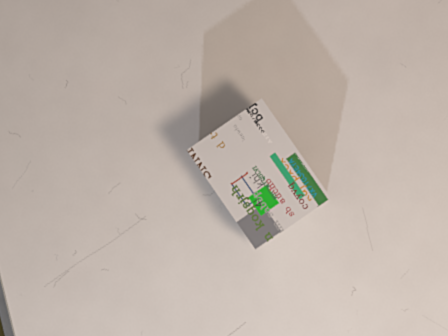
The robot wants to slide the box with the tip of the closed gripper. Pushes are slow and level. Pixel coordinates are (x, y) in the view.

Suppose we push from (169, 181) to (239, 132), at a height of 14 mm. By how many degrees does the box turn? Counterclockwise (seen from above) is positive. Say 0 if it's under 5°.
-45
